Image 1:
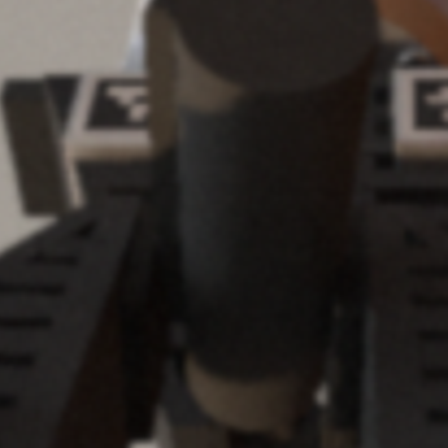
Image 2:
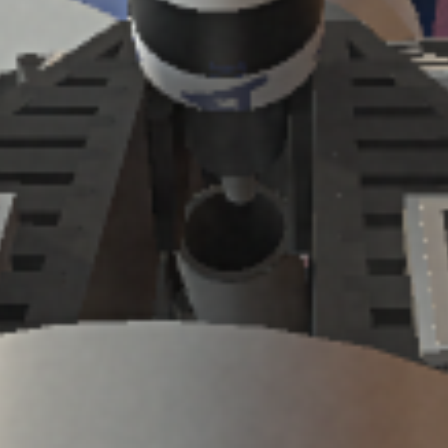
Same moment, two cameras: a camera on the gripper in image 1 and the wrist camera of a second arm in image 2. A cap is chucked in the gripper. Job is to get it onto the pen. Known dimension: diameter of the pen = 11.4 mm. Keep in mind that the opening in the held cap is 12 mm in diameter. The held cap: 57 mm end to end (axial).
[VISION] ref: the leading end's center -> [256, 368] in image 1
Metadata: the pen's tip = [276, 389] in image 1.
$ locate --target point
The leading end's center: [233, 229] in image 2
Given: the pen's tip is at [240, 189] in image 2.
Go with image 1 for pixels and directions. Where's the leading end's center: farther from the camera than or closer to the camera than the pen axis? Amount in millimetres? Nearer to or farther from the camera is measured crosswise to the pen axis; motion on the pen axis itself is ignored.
1.6 mm closer

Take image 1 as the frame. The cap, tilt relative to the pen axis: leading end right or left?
Left

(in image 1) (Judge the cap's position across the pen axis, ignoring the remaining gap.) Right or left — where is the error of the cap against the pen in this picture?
Left

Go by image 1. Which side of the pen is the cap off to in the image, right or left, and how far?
Left, 1.7 mm

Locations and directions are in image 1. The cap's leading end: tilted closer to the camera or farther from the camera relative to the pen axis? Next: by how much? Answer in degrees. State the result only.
4.2 degrees closer

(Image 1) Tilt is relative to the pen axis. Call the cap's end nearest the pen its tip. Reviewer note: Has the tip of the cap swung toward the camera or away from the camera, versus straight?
The tip has swung 4.2° toward the camera.
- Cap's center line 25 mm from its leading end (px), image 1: [263, 246]
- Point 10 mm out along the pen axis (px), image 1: [270, 357]
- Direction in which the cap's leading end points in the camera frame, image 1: [-0.07, 0.54, 0.84]
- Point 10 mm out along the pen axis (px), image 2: [244, 236]
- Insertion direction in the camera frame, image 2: [0.00, -0.64, -0.77]
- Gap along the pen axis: 11.7 mm
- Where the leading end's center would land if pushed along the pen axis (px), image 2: [229, 174]
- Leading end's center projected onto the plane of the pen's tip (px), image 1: [264, 405]

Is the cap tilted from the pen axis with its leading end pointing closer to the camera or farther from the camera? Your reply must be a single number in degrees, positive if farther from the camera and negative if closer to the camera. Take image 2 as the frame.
6.1

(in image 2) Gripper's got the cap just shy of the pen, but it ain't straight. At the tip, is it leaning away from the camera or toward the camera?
Away

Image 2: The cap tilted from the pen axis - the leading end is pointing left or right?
Left
